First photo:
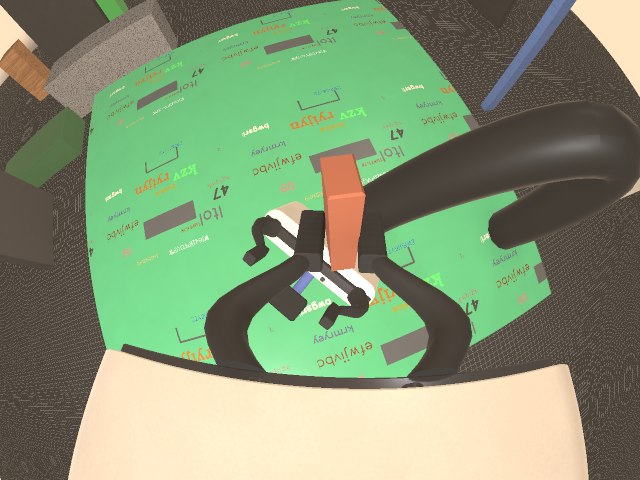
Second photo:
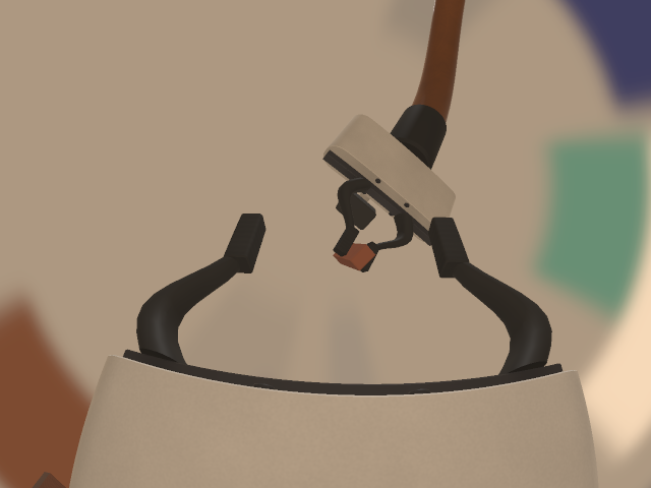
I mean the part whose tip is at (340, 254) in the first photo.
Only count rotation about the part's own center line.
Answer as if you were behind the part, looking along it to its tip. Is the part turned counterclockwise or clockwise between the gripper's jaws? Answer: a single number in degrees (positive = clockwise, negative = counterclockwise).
-10

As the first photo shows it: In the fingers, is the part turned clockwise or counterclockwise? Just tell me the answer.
Counterclockwise

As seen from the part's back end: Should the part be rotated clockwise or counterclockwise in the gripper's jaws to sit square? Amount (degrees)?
Clockwise, 10 degrees

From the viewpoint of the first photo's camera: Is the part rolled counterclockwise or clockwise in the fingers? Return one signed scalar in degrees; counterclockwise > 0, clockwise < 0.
10
